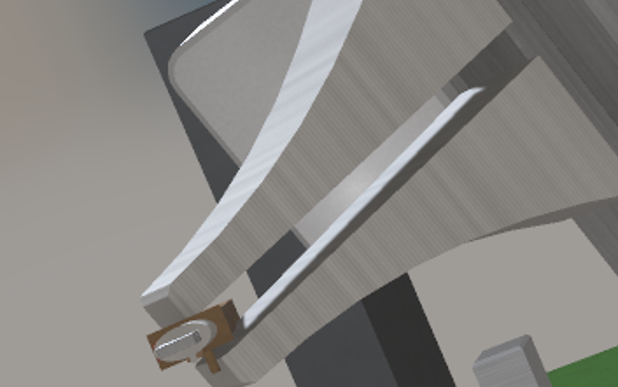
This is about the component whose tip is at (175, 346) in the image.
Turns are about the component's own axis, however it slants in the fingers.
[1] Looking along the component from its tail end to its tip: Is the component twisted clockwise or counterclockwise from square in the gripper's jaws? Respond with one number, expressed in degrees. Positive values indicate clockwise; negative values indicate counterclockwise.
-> -16
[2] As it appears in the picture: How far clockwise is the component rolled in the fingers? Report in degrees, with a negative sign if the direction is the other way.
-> +16
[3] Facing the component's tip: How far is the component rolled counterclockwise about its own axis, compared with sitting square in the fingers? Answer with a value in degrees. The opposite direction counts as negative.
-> -16
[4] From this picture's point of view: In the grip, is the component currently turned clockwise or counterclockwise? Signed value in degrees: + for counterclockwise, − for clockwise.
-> -16
